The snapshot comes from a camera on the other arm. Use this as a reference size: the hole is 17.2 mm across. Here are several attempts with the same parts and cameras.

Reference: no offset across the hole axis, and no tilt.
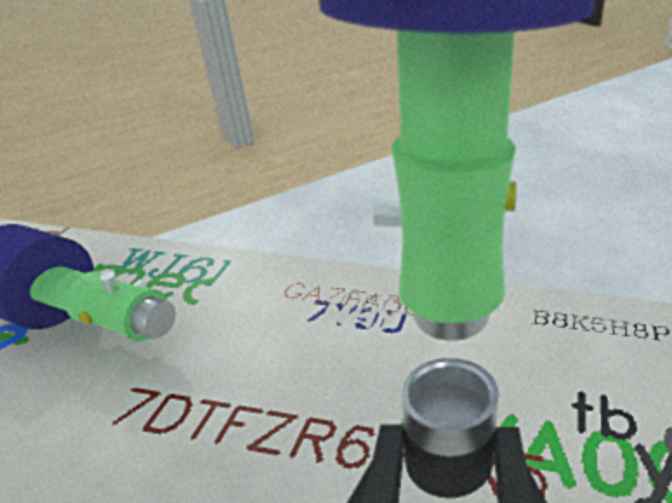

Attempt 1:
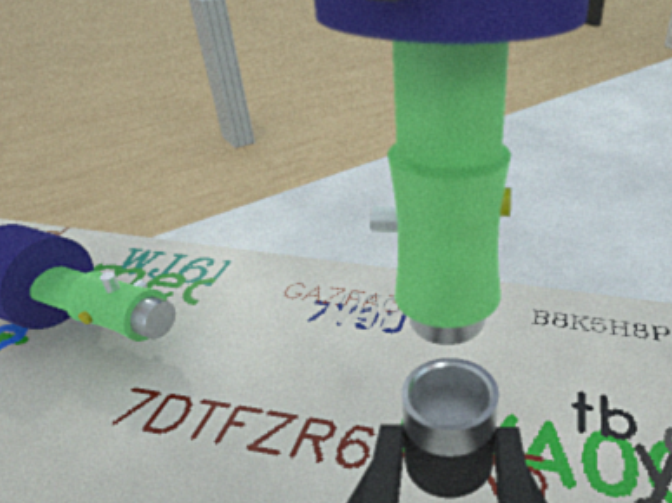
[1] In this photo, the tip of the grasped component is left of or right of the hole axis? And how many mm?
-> 0.8 mm left
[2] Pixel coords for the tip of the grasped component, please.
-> (447, 321)

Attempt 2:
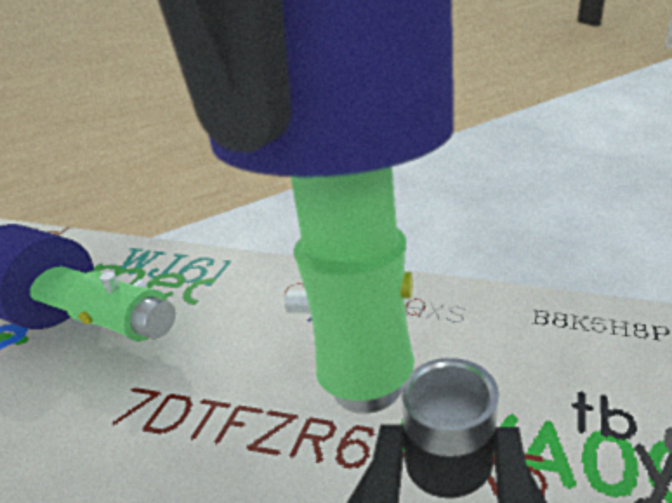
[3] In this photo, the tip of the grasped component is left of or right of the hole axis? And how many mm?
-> 17.6 mm left
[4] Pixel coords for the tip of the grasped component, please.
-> (368, 388)
